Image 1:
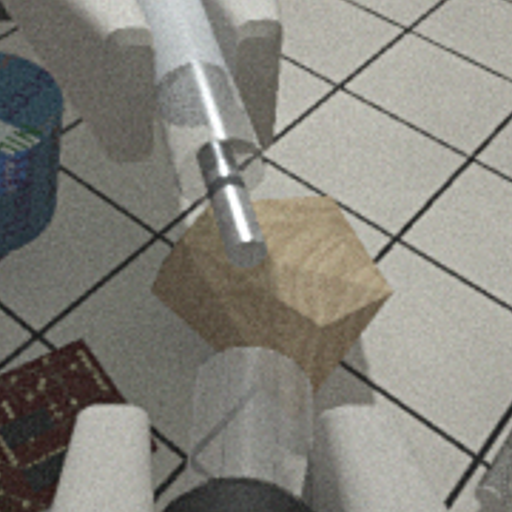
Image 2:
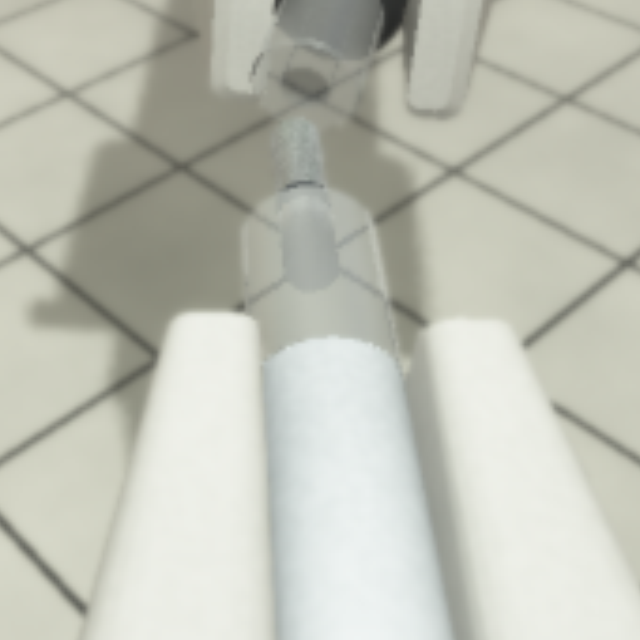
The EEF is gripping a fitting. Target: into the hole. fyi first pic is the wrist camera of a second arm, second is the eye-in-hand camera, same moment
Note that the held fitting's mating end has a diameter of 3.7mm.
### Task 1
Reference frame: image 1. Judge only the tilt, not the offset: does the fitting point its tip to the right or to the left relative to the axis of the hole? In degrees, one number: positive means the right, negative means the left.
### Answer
17
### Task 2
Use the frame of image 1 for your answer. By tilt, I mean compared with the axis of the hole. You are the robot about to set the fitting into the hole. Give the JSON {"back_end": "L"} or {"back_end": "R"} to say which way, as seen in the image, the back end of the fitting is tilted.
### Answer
{"back_end": "L"}
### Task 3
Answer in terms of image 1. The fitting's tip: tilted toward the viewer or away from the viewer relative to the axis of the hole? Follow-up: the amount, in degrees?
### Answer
away, 2 degrees
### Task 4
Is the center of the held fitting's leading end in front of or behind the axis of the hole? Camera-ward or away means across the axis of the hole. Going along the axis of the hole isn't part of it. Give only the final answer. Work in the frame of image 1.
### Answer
in front
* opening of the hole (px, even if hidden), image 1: x=253, y=381
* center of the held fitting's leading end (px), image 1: x=248, y=254
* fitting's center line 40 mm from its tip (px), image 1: x=169, y=21
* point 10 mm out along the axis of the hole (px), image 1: x=258, y=293
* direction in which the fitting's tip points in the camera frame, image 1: [0.11, 0.61, -0.79]
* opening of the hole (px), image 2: x=304, y=88
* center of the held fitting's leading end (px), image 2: x=294, y=137
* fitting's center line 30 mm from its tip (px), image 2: x=338, y=469
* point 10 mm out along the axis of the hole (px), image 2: x=278, y=159
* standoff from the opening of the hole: 11.3 mm
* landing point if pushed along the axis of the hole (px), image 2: x=323, y=56
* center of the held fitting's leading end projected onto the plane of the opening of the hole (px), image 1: x=241, y=351
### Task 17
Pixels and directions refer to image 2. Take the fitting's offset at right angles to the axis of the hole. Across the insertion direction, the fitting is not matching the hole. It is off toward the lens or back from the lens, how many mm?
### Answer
Toward the lens, 3.7 mm.
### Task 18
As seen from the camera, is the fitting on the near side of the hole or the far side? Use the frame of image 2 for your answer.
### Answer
near
